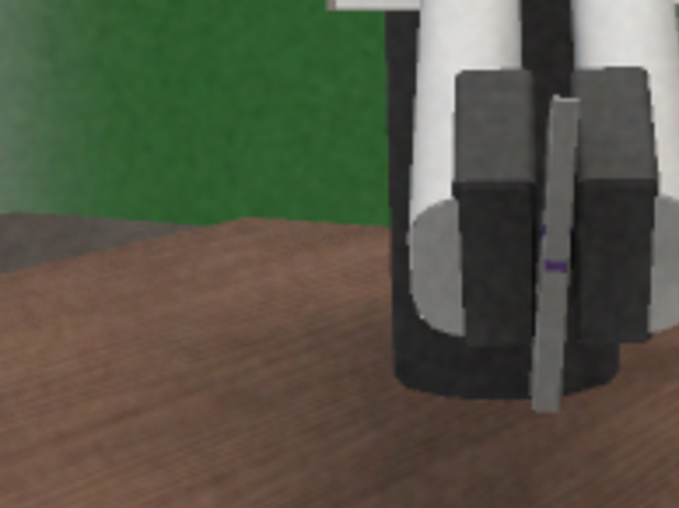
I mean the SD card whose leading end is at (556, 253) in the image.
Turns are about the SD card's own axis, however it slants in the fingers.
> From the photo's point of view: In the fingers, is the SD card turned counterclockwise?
no
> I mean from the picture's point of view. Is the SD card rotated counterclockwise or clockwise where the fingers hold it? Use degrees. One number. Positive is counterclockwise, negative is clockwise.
-5
